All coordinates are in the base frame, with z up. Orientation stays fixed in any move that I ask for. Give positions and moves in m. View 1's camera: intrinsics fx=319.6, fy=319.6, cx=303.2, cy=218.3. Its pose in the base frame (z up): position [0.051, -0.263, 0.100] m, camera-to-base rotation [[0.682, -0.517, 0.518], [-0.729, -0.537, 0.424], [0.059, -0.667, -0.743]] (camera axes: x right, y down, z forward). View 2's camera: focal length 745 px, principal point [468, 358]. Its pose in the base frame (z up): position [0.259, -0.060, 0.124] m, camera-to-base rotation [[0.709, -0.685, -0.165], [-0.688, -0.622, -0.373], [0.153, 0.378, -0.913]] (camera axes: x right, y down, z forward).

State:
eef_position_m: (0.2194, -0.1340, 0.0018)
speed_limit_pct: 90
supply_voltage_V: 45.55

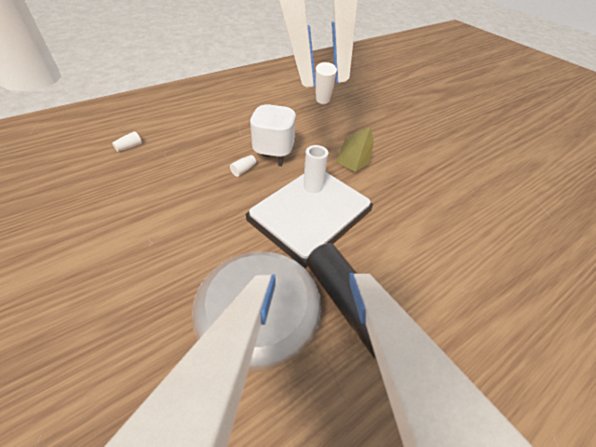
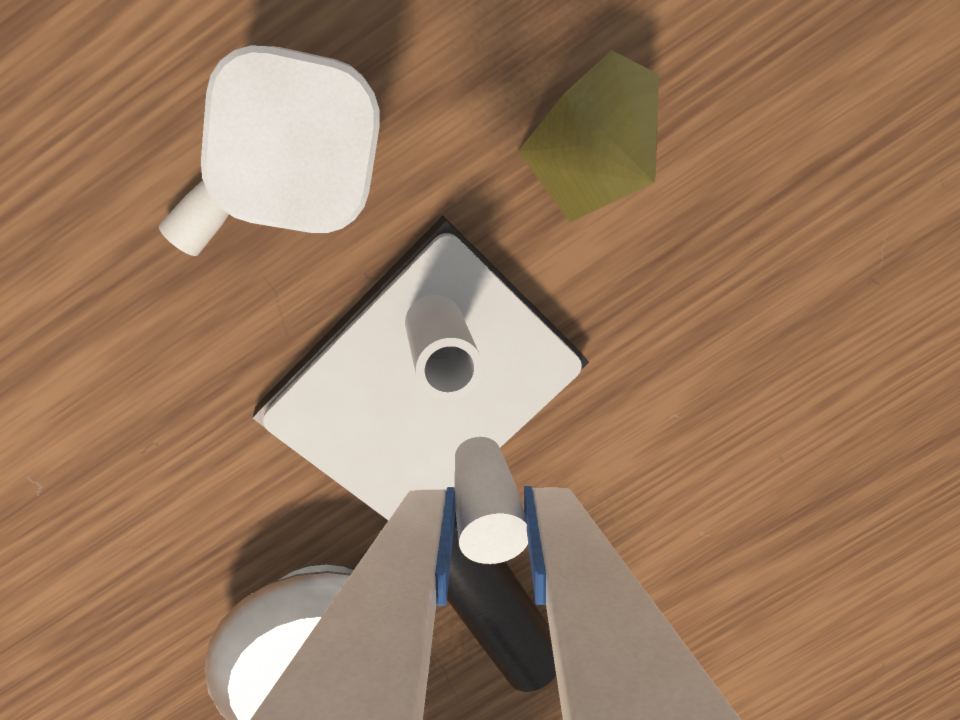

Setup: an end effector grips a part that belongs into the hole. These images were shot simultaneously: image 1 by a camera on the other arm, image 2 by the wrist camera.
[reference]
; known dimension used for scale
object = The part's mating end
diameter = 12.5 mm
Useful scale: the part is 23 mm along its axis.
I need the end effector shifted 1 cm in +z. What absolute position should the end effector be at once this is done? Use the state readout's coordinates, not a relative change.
(0.2194, -0.1340, 0.0118)
